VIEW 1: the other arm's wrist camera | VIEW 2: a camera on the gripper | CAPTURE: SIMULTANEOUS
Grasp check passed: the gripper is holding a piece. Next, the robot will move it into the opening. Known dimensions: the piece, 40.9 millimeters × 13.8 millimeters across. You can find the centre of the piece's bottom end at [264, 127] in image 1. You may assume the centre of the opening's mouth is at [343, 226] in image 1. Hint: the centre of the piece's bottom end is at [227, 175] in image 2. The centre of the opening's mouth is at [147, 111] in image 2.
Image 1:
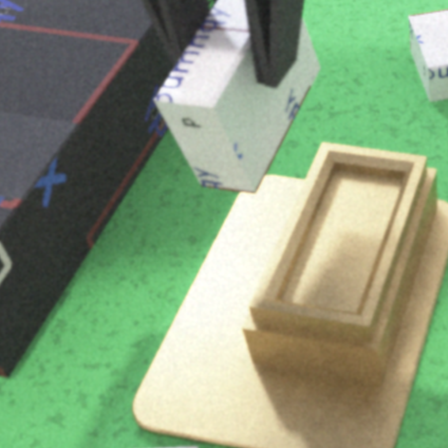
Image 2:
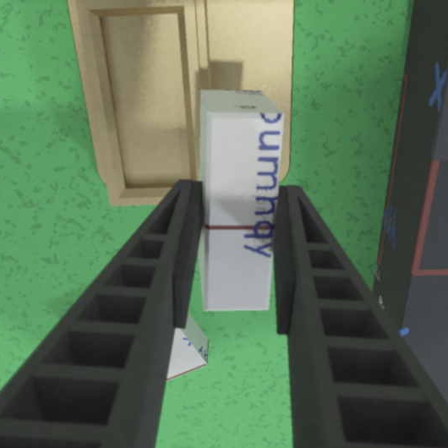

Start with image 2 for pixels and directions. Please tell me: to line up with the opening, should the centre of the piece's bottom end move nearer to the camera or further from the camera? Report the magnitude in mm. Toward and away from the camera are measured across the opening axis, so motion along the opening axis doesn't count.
nearer, 4.6 mm
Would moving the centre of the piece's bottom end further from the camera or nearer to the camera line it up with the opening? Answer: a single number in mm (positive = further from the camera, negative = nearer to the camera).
-4.6
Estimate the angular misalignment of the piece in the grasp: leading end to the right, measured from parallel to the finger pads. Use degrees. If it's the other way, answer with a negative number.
-7
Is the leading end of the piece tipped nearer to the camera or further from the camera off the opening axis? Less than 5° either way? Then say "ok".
further
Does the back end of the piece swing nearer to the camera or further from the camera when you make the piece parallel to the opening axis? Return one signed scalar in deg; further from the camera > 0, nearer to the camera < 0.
8
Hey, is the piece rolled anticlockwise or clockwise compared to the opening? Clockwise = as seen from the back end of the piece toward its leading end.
clockwise
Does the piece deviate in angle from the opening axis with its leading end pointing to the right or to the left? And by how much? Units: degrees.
left, 4°
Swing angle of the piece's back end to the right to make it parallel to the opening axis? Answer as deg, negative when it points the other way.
-4
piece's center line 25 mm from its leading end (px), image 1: [230, 49]
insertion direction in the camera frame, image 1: [0.01, 0.68, 0.73]
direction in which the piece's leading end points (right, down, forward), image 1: [0.13, 0.61, 0.78]
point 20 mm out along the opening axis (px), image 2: [135, 137]
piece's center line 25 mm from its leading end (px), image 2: [238, 212]
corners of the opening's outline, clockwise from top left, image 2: [97, 18], [176, 14], [190, 189], [123, 191]
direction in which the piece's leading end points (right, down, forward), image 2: [-0.08, -0.41, 0.91]
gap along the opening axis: 18.8 mm
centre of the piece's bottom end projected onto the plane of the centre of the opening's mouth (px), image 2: [228, 148]
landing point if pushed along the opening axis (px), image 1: [277, 182]
